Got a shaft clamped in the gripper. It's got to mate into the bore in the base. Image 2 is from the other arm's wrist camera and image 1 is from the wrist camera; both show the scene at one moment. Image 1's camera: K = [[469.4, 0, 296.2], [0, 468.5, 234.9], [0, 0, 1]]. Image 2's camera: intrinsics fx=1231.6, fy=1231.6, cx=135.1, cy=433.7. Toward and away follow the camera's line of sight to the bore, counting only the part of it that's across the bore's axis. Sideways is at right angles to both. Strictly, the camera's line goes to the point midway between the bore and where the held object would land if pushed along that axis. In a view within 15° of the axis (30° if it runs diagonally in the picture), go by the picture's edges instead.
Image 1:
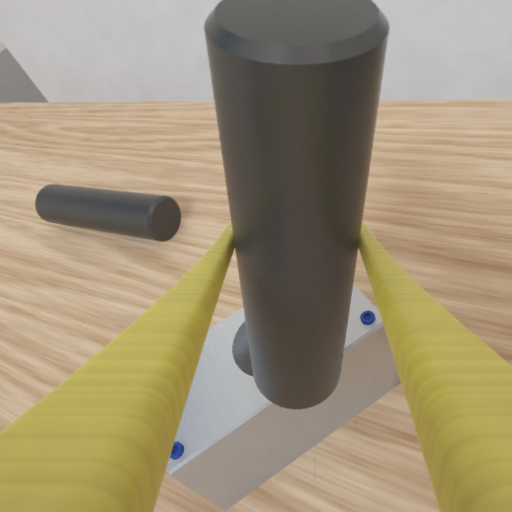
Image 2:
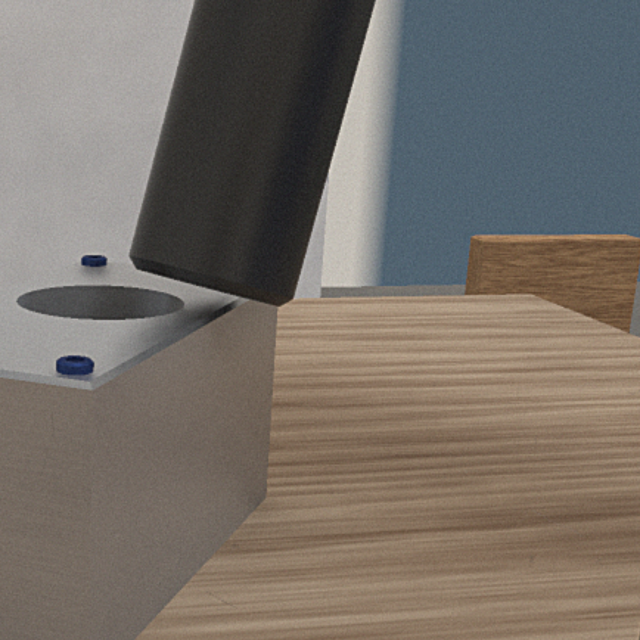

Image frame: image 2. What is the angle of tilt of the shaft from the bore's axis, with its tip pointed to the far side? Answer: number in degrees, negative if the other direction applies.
-11
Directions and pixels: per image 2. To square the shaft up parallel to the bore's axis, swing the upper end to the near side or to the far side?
Near side
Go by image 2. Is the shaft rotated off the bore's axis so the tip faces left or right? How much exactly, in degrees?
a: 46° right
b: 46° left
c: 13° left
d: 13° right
c
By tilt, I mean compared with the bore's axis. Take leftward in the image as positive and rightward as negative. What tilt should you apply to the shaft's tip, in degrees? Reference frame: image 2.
-13°
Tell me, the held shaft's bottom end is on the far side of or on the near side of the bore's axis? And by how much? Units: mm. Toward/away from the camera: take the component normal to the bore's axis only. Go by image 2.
Near side, 5.2 mm
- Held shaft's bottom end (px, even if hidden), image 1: (296, 369)
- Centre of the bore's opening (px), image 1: (269, 339)
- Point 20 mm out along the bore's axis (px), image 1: (251, 312)
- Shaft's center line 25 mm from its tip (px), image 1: (296, 331)
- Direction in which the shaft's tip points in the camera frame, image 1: [0.00, 0.69, 0.72]
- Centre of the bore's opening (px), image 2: (100, 301)
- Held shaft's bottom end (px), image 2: (208, 288)
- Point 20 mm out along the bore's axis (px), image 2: (102, 194)
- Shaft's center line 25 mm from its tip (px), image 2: (243, 153)
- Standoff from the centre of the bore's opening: 4.1 mm
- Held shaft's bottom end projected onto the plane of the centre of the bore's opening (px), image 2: (207, 310)
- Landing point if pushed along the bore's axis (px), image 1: (300, 374)
